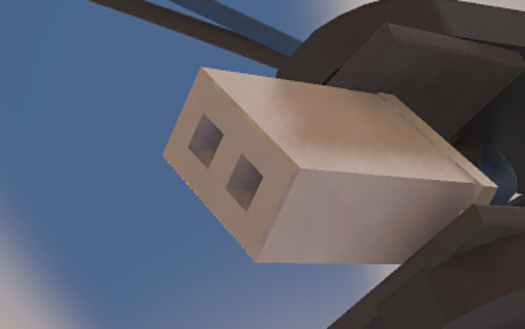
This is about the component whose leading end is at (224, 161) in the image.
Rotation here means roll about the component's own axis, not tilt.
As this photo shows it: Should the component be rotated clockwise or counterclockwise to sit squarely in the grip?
clockwise
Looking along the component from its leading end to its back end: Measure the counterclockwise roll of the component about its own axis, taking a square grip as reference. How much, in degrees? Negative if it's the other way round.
+22
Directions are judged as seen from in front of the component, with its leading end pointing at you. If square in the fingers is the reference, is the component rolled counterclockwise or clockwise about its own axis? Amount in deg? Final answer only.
22° counterclockwise
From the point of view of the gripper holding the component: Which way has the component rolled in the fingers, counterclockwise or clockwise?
clockwise
